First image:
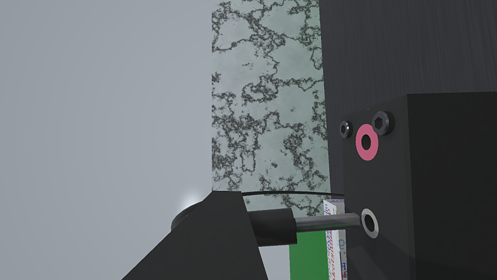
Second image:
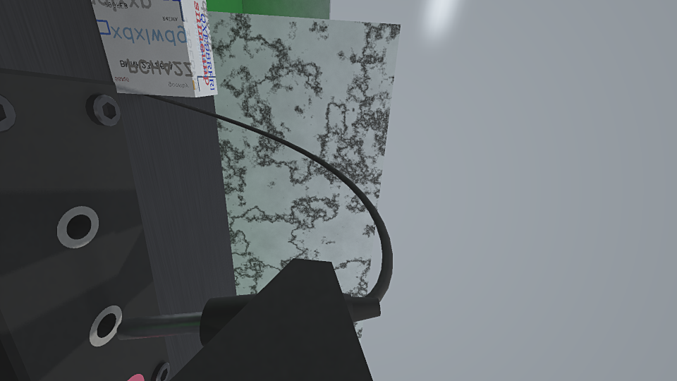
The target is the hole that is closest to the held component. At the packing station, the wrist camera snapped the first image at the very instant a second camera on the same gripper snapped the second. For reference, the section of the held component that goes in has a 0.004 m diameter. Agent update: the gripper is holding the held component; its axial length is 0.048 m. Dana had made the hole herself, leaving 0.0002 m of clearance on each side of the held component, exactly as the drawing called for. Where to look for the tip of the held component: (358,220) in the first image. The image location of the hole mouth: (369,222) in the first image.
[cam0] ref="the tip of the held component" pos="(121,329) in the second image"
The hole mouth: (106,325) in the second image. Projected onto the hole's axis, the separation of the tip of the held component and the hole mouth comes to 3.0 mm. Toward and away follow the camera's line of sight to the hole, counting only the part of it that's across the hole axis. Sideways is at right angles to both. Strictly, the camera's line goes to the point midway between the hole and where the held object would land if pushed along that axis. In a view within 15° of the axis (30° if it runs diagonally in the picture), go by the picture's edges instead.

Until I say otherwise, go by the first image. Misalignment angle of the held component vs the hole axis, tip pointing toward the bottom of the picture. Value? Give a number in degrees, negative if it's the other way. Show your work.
Tip at (358,220)
20 mm back along its center line: (286,225)
If it were straight, that would be at (286,221)
The difference has a component of 4.8 px toward the bottom of the picture
At about 3.89 px/mm, that's 4.8 / 3.89 = 1.2 mm
Its rear end leans asin(1.2 / 20) = 3° that way, so its tip points toward the top of the picture
Final answer: -3
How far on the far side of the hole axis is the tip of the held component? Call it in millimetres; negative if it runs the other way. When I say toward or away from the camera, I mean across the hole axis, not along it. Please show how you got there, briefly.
The first image: tip at (358,220), hole at (369,222)
The second image: tip at (121,329), hole at (106,325)
Let g be the gap along the axis, d the offset away from the first image's camera, and s the offset downward in the first image
s ≈ -0.7 mm
In the first image it looks 2.4 mm out along the axis: 0.87 g + 0.49 d = 2.4
In the second image it looks 0.6 mm across the axis (down is positive): -0.94 d - 0.34 s = 0.6
Solving: g = 3.0 mm, d = -0.4 mm
Final answer: -0.4
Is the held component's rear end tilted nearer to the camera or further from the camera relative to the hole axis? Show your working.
If it were straight, the held component would be seen about 63° from end-on
It's seen about 68° from end-on
Its rear end leans 68 - 63 = 5° further from the camera, so its tip points nearer to the camera
Final answer: Further
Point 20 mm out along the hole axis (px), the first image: (297,223)
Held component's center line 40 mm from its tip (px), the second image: (314,312)
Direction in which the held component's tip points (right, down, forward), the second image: [-1.00, 0.06, -0.06]
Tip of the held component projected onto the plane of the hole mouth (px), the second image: (107,328)
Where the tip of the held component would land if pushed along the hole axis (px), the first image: (369,220)
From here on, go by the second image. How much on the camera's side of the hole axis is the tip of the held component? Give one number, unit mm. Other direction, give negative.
-0.5
